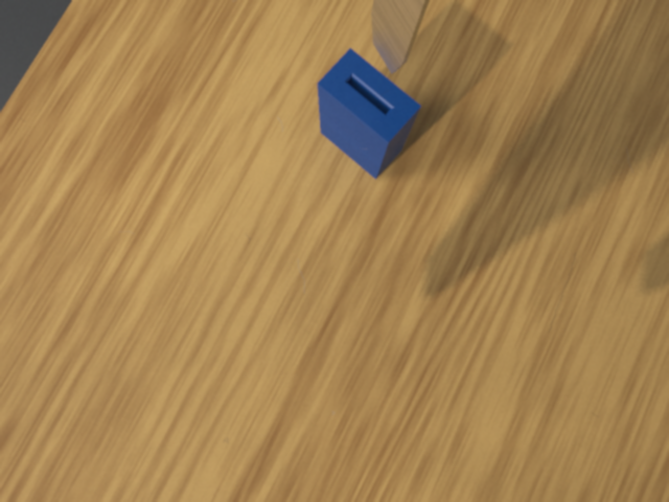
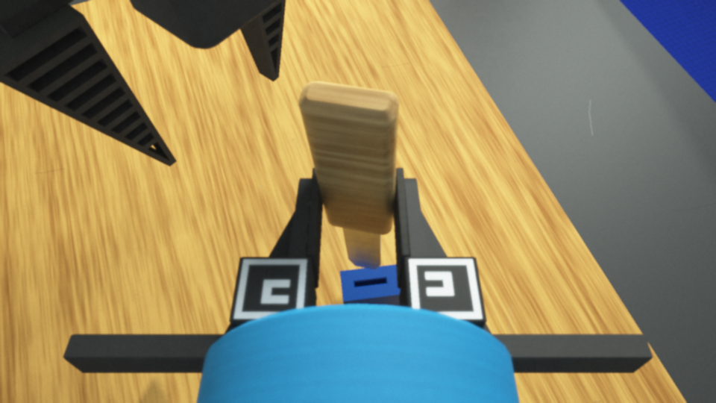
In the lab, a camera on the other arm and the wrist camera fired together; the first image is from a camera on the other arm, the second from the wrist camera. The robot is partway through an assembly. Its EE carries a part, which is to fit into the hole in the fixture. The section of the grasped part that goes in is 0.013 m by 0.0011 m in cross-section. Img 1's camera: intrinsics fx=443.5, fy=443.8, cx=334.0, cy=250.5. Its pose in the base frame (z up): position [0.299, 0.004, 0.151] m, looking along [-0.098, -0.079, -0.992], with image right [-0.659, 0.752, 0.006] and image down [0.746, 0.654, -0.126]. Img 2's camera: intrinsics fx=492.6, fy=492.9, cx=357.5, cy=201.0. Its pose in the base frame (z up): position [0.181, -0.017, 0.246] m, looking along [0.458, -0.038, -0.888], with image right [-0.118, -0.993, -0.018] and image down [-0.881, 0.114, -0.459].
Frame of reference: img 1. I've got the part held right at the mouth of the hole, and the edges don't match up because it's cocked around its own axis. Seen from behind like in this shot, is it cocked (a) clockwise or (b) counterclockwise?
a

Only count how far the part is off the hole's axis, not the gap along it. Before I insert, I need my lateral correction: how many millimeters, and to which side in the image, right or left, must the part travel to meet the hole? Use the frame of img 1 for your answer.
1.8 mm, left

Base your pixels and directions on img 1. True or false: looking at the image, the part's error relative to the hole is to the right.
True

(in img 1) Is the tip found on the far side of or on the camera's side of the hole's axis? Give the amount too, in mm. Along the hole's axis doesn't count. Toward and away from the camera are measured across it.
1.2 mm to the camera's side

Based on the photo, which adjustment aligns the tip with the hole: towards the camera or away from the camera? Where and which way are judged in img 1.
away

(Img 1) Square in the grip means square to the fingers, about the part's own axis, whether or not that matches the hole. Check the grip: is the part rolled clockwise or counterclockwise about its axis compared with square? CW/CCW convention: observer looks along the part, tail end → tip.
clockwise
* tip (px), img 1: (383, 58)
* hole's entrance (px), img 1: (369, 94)
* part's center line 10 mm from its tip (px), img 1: (390, 31)
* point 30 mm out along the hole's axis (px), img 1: (381, 26)
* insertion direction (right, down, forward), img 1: [-0.01, 0.13, 0.99]
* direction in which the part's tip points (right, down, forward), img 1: [-0.04, 0.12, 0.99]
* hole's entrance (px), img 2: (370, 282)
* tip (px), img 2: (365, 267)
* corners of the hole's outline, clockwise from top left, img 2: (354, 281), (385, 277), (386, 283), (354, 287)
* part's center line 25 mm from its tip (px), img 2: (363, 244)
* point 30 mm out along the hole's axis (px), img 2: (370, 258)
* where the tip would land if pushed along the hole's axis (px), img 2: (365, 282)
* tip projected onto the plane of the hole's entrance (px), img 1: (374, 99)
